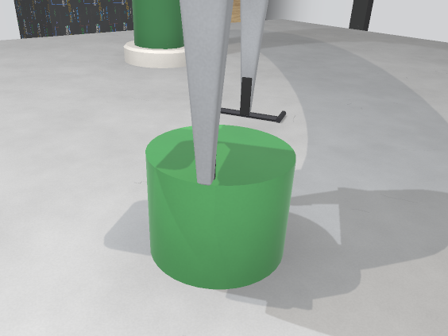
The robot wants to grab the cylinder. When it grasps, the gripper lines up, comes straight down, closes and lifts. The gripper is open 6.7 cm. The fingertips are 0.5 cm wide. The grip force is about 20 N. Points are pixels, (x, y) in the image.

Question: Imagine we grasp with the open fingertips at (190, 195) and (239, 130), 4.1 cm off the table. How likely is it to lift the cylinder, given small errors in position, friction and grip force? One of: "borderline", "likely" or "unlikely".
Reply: borderline
